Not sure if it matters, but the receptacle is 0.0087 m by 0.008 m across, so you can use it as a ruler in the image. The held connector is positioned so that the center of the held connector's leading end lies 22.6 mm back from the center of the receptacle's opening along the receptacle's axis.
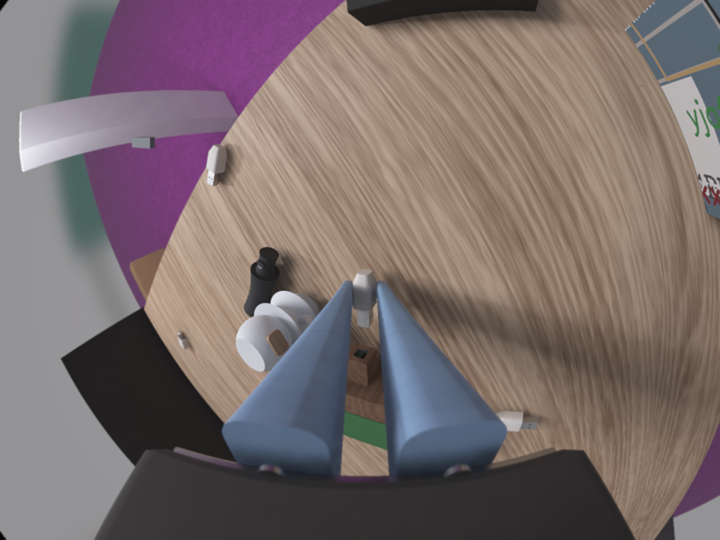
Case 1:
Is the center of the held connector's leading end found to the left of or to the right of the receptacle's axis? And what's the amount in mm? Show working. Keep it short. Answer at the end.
Tip at (365, 324), receptacle at (360, 353)
Gap along the axis ≈ 22.6 mm
Pushed straight in, it lands at (366, 353)
Its miss has a component of 6.1 px to the right
Scale that way ≈ 1.61 px/mm
Offset = 6.1 / 1.61 = 3.8 mm
Answer: Right, 3.8 mm
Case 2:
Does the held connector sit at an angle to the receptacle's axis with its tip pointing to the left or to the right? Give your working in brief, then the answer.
Tip at (365, 324)
30 mm back along its center line: (364, 275)
If it were straight, that would be at (361, 277)
The difference has a component of 3.0 px to the right
At about 1.88 px/mm, that's 3.0 / 1.88 = 1.6 mm
Its back end leans asin(1.6 / 30) = 3° that way, so its tip points to the left
Answer: Left
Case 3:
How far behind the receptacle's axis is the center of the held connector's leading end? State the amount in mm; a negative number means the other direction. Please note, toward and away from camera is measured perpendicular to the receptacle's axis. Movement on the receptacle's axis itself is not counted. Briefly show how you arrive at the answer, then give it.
Tip at (365, 324), receptacle at (360, 353)
Gap along the axis ≈ 22.6 mm
Pushed straight in, it lands at (366, 353)
Its miss has a component of 0.6 px toward the viewer
Scale that way ≈ 1.03 px/mm
Offset = 0.6 / 1.03 = 0.6 mm
Answer: -0.6
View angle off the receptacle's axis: 50°
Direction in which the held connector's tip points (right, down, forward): [0.01, 0.95, 0.32]
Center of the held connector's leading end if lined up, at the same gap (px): (358, 323)
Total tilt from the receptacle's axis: 5°
